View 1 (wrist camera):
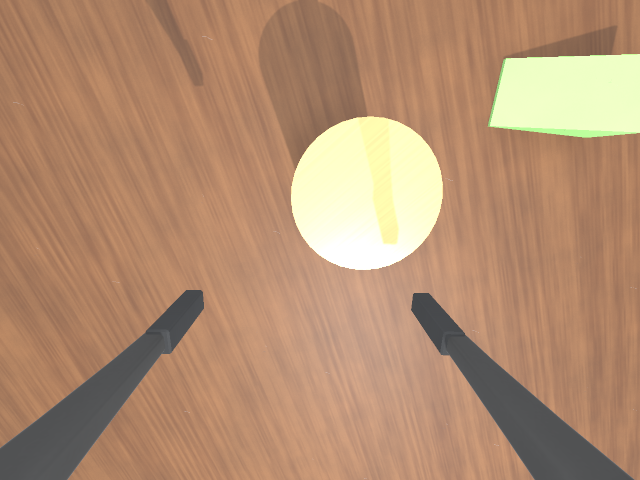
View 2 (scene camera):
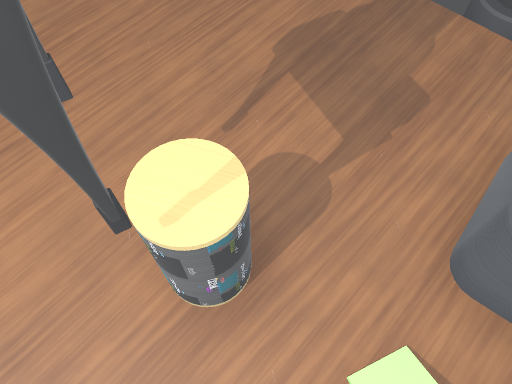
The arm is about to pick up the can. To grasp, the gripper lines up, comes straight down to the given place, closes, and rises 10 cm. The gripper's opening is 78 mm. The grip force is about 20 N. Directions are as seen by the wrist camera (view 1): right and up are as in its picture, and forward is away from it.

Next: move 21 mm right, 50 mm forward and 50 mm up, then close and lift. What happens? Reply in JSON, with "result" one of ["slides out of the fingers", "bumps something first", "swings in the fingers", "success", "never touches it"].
{"result": "success"}
